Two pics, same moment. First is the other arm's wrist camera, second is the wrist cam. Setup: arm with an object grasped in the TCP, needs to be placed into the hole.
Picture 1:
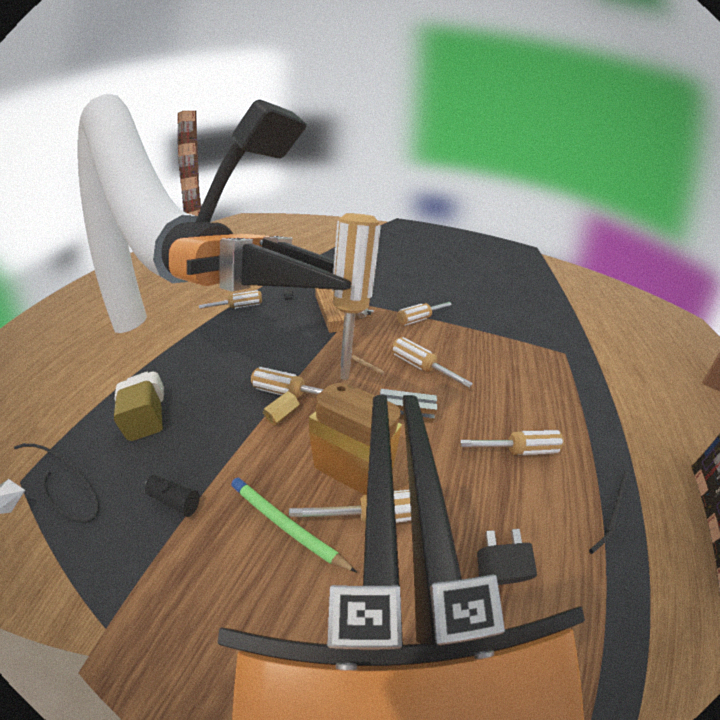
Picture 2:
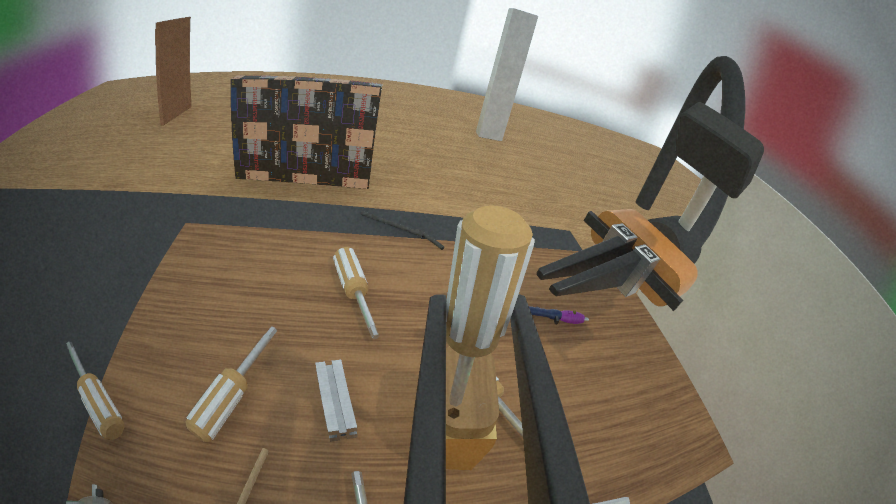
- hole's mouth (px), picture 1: [341, 388]
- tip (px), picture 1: [344, 377]
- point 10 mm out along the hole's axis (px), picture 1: [342, 377]
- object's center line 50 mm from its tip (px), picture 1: [350, 313]
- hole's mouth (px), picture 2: [453, 413]
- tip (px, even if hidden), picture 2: [455, 401]
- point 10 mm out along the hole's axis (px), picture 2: [455, 404]
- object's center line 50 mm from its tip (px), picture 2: [469, 344]
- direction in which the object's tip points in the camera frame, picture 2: [-0.11, 0.80, 0.60]
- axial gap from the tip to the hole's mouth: 10 mm
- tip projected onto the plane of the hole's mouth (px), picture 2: [453, 410]
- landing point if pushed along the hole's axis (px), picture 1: [343, 389]

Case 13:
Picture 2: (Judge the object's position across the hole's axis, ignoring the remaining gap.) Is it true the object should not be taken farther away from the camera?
Yes

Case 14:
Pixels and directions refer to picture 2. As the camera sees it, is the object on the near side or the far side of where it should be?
the far side

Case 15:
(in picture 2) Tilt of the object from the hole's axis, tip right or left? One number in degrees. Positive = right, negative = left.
-3

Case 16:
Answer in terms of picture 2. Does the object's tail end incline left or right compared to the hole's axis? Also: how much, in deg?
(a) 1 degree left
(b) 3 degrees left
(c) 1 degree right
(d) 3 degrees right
d

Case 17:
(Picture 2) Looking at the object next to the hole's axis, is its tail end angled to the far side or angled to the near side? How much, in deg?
far side, 1 degree
